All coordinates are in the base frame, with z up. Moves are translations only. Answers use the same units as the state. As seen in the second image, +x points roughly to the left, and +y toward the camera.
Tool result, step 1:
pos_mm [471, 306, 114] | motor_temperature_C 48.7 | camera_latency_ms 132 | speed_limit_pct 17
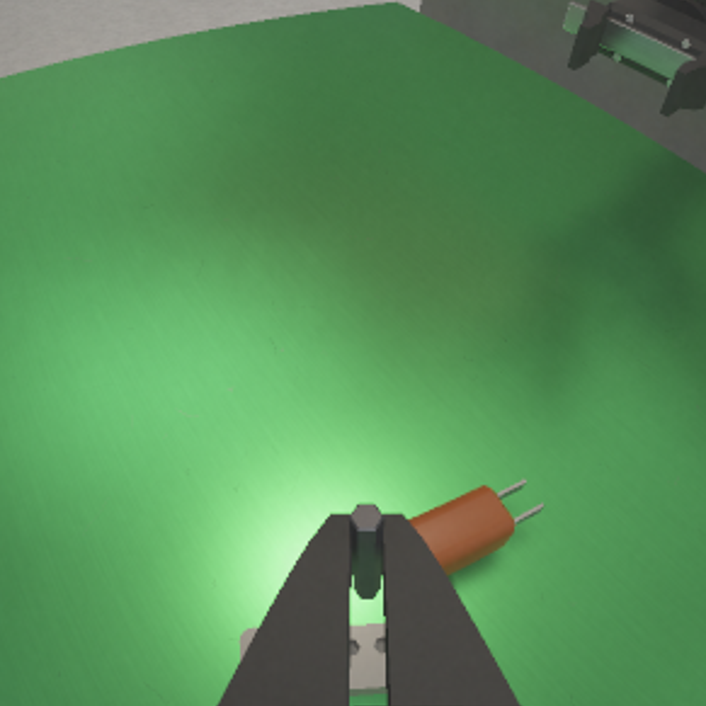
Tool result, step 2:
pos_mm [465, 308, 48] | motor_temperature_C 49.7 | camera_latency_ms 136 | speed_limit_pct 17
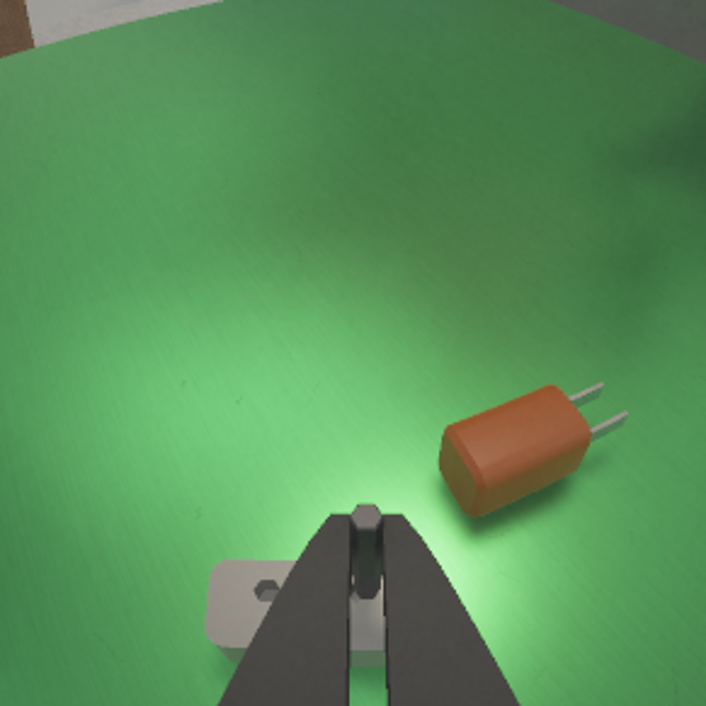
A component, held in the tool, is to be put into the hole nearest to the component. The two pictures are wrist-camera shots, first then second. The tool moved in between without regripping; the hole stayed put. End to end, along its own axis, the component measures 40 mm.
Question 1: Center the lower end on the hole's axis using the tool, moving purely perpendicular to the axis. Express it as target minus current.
[1, 0, 0]
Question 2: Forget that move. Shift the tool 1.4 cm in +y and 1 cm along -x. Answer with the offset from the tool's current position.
[-10, 14, 0]
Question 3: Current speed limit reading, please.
17%
